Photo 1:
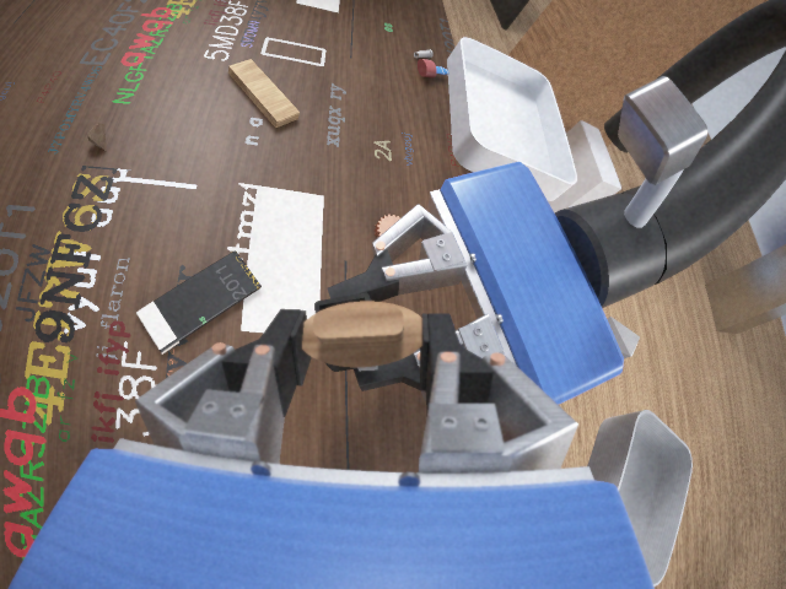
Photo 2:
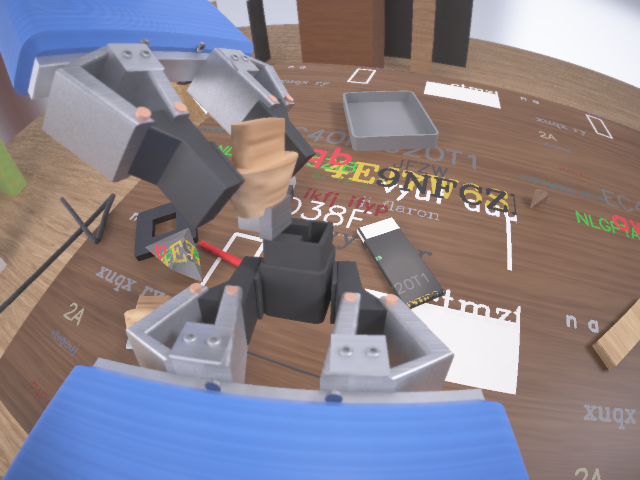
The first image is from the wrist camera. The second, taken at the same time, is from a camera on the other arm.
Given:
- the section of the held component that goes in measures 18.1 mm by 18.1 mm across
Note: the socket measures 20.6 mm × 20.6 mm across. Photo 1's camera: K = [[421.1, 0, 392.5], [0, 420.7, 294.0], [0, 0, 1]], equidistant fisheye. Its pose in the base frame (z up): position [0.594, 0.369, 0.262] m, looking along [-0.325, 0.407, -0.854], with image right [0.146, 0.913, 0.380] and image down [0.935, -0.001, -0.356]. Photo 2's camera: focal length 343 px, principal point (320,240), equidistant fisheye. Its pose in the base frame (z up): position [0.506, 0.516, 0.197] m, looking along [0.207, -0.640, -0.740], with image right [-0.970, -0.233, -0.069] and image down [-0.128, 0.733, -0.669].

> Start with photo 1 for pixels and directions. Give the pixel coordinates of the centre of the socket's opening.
(345,323)
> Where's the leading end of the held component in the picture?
(367,349)
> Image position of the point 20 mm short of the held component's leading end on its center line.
(363,339)
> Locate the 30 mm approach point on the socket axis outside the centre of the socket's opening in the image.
(335,302)
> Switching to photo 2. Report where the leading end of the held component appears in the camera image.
(262,229)
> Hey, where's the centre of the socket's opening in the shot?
(299,230)
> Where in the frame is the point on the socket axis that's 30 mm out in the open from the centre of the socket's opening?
(300,159)
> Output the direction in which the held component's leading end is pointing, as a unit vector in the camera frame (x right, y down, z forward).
[-0.03, 0.91, 0.42]
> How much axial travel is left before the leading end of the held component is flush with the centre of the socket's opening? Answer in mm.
2.3 mm
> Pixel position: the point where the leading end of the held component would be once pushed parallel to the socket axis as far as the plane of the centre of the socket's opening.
(262,234)
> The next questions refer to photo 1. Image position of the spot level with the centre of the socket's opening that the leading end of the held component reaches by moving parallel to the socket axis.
(368,350)
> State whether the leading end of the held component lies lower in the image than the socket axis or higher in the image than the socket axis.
Lower
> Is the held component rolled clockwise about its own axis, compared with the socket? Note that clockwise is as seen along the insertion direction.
Yes
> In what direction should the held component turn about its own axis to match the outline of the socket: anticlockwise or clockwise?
Anticlockwise
